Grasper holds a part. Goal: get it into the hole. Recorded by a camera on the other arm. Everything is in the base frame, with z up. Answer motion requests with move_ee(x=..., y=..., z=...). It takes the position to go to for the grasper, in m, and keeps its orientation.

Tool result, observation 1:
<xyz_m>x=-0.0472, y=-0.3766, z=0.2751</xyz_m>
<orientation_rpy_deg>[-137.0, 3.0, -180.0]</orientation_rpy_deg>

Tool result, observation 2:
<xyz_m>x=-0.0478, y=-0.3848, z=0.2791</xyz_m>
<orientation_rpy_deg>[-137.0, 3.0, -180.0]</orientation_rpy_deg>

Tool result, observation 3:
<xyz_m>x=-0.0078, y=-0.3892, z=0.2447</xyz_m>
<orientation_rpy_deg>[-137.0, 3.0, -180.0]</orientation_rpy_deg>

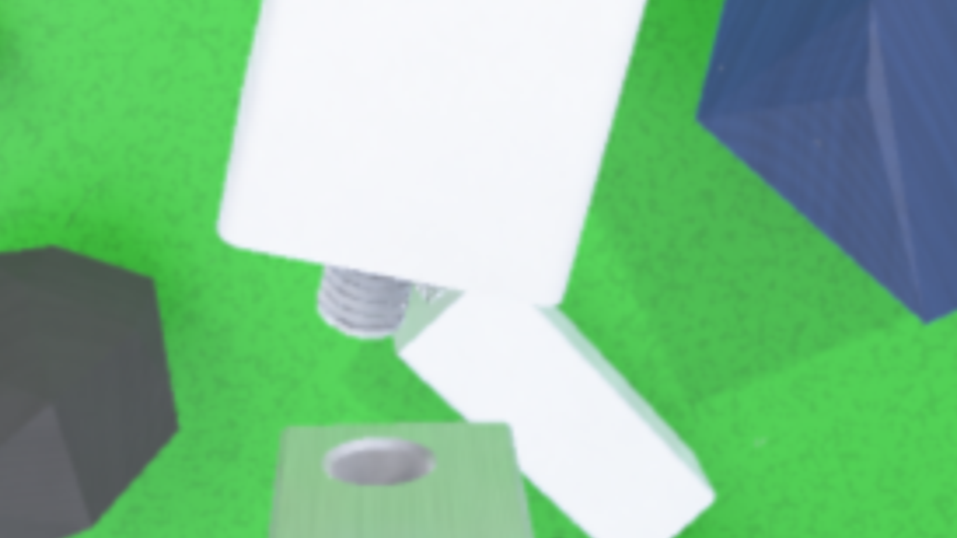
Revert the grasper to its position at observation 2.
move_ee(x=-0.0478, y=-0.3848, z=0.2791)
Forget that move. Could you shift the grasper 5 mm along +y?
move_ee(x=-0.0078, y=-0.3842, z=0.2447)
